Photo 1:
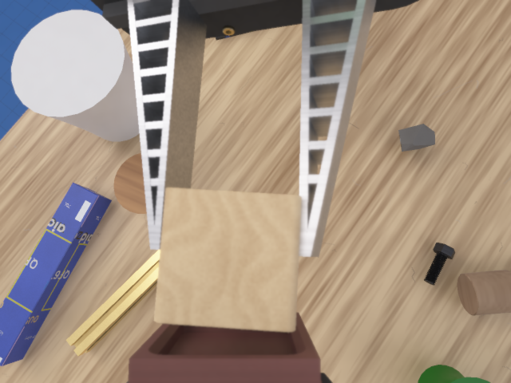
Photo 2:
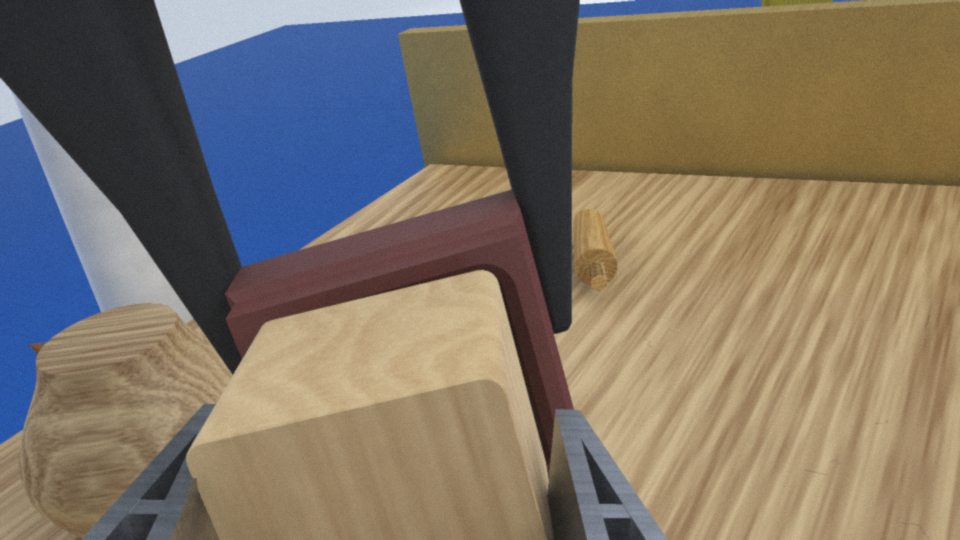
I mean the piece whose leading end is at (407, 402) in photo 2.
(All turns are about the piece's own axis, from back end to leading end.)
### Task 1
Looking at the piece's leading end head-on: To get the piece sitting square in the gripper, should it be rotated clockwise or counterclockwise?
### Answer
Counterclockwise
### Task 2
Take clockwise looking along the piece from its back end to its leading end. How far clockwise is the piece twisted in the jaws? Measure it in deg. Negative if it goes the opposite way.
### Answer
-17
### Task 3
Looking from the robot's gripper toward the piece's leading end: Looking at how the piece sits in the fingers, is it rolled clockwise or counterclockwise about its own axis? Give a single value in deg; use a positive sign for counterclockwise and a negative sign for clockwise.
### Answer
17
